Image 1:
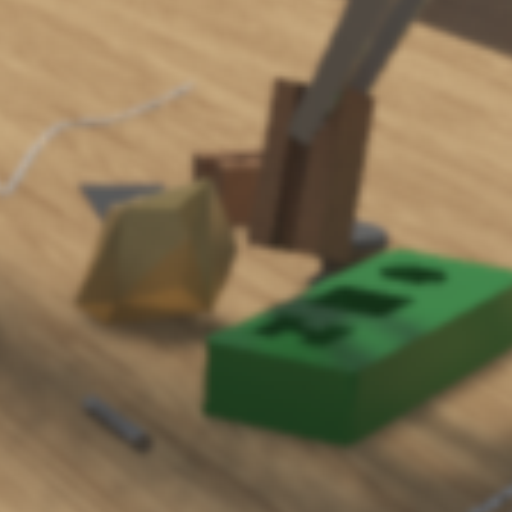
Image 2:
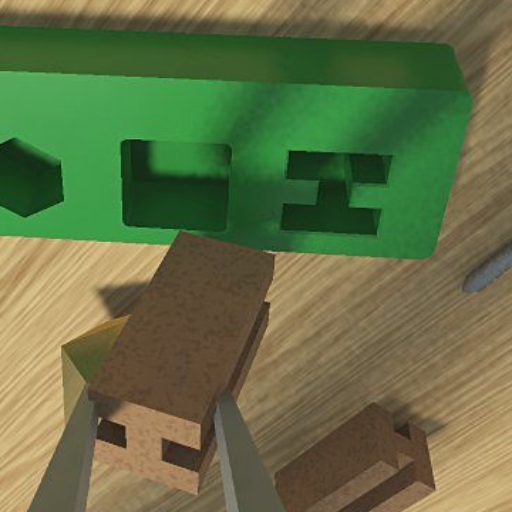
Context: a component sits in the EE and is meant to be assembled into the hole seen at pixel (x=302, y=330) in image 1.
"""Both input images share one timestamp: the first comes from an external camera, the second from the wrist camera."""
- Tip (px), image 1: x=297, y=254
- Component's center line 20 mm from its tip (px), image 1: x=309, y=183
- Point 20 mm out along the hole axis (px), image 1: x=307, y=258
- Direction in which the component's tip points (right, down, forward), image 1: [-0.17, 0.99, 0.00]
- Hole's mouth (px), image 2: x=334, y=195
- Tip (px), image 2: x=224, y=278
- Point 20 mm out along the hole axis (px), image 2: x=340, y=253
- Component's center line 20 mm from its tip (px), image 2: x=194, y=340
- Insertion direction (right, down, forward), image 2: [0.09, -0.63, 0.78]
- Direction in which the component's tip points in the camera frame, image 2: [0.37, -0.61, 0.70]
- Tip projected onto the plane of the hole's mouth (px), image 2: x=226, y=240
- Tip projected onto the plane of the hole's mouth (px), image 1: x=294, y=301

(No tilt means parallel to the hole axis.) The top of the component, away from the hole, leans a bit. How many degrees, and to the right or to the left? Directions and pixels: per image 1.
6° to the right

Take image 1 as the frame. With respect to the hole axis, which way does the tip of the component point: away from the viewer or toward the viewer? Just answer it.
Toward

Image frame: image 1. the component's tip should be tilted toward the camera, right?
no

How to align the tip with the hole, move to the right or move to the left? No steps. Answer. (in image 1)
Right

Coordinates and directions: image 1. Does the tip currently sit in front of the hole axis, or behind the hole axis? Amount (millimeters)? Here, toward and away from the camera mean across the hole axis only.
27.4 mm behind

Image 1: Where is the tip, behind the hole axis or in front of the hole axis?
Behind

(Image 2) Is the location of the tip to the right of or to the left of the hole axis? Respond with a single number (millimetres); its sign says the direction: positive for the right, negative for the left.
-24.8

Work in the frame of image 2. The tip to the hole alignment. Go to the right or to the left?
Right
